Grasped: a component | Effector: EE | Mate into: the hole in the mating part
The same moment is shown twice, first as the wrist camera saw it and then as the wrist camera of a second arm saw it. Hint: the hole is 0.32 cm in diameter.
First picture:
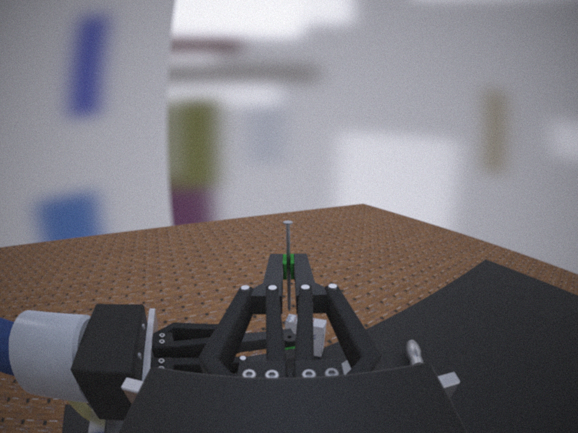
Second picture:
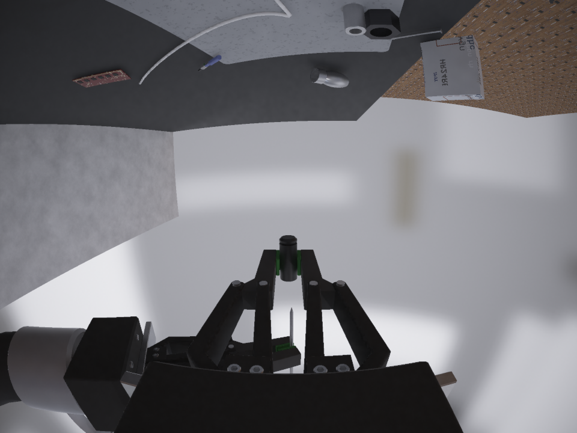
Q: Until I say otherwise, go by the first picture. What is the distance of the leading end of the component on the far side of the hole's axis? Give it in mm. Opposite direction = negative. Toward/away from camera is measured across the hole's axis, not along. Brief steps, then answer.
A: The first picture: leading end at (289, 311), hole at (289, 336)
The second picture: leading end at (291, 307), hole at (288, 278)
Let g be the gap along the axis, d the offset away from the first picture's camera, and s the offset to the right in the first picture
s ≈ -0.5 mm
In the first picture it looks 20.2 mm out along the axis: 0.75 g + 0.66 d = 20.2
In the second picture it looks 22.7 mm out along the axis: 0.9 g - 0.16 d - 0.41 s = 22.7
Solving: g = 25.3 mm, d = 1.8 mm
=> 1.8

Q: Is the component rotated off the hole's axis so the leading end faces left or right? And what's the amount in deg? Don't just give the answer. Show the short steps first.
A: Leading end at (289, 311)
50 mm back along its center line: (288, 255)
If it were straight, that would be at (290, 254)
The difference has a component of 2.0 px left
At about 1.4 px/mm, that's 2.0 / 1.4 = 1.4 mm
Its rear end leans asin(1.4 / 50) = 2° that way, so its leading end points right
=> Right, 2°

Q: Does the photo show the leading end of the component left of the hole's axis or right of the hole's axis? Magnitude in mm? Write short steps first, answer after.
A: Leading end at (289, 311), hole at (289, 336)
Gap along the axis ≈ 25.3 mm
Pushed straight in, it lands at (288, 335)
Its miss has a component of 0.6 px left
Scale that way ≈ 1.19 px/mm
Offset = 0.6 / 1.19 = 0.5 mm
=> Left, 0.5 mm

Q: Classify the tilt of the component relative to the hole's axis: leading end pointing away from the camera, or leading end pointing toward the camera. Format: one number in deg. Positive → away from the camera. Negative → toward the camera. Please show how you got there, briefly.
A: If it were straight, the component would be seen about 54° from end-on
It's seen about 53° from end-on
Its rear end leans 54 - 53 = 1° toward the camera, so its leading end points away from the camera
=> 1
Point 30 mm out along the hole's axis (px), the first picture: (290, 308)
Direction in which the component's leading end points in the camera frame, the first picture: [0.01, 0.96, 0.29]
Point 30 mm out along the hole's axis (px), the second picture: (289, 312)
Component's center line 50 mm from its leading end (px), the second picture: (291, 356)
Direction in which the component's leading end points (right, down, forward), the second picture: [0.00, -0.98, -0.19]
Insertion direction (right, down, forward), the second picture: [-0.01, -0.97, -0.22]
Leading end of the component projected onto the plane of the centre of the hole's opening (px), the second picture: (291, 278)

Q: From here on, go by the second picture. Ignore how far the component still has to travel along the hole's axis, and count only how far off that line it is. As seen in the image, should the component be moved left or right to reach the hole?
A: Left

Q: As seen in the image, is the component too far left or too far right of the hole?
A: Too far right
